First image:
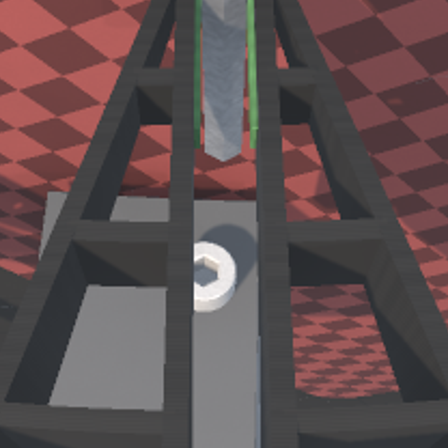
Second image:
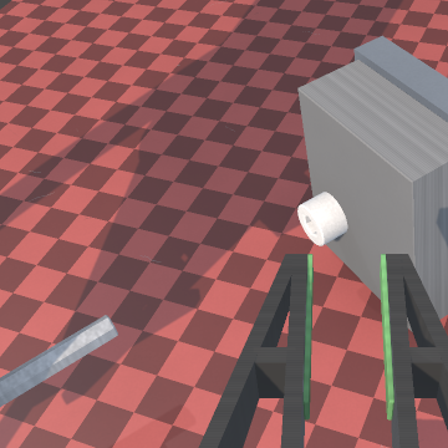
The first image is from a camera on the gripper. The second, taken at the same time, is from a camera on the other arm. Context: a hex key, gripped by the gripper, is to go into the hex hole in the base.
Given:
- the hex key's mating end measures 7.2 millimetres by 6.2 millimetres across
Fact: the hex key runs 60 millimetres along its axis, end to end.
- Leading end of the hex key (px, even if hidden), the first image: (223, 144)
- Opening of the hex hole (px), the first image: (203, 270)
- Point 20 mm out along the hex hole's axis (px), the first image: (203, 239)
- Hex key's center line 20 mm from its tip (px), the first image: (223, 81)
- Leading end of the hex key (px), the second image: (113, 324)
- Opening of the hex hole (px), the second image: (309, 226)
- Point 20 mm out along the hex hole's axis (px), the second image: (257, 255)
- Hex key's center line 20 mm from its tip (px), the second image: (48, 363)
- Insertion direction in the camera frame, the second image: [0.81, -0.43, 0.40]
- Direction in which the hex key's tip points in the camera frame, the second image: [0.80, -0.46, 0.37]
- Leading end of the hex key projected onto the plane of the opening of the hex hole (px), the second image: (303, 218)
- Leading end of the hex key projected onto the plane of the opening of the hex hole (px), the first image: (219, 272)
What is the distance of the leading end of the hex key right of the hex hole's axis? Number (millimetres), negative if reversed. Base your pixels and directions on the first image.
3.7
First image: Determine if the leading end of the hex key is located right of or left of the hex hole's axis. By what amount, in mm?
3.7 mm right
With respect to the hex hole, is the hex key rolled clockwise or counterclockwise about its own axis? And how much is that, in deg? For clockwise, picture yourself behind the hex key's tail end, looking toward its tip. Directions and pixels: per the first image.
2° counterclockwise
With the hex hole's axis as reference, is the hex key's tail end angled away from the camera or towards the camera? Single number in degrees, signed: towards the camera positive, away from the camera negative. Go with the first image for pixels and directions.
-3
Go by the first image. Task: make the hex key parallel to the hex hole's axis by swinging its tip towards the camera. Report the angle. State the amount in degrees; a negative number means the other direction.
-3
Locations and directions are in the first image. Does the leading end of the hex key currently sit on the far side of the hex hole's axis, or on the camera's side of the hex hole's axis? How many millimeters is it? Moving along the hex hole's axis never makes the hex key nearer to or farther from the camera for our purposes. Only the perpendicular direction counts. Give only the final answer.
0.7 mm to the camera's side
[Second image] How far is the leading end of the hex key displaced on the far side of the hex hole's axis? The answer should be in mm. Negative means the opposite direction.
2.0
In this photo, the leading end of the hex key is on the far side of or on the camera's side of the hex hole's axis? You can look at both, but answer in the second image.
Far side
